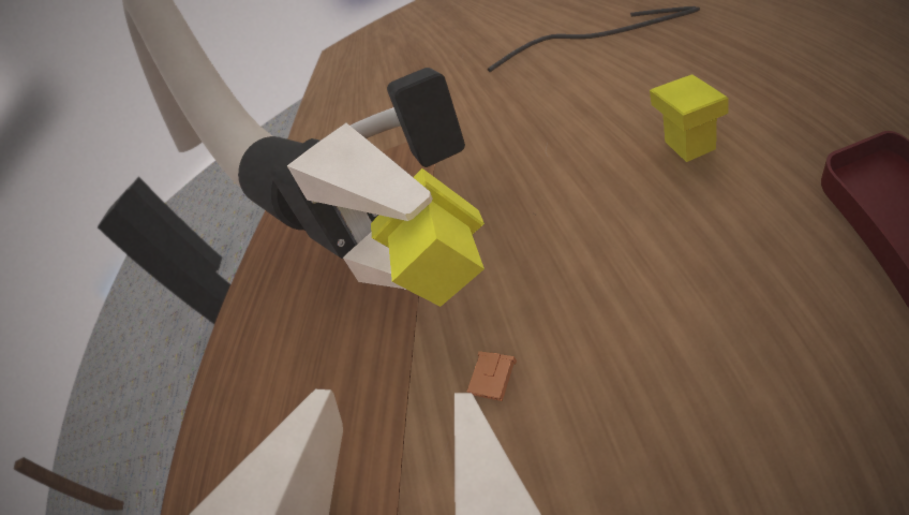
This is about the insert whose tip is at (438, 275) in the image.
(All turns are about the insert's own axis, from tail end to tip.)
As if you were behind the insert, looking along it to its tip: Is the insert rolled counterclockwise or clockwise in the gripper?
clockwise
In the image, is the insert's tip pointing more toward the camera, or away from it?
toward
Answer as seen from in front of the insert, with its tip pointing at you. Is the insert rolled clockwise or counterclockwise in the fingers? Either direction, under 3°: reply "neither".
counterclockwise
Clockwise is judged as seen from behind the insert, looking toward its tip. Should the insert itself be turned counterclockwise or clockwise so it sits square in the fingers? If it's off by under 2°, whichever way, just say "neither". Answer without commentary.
counterclockwise
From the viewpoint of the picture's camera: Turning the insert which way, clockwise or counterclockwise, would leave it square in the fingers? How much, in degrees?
clockwise, 30°
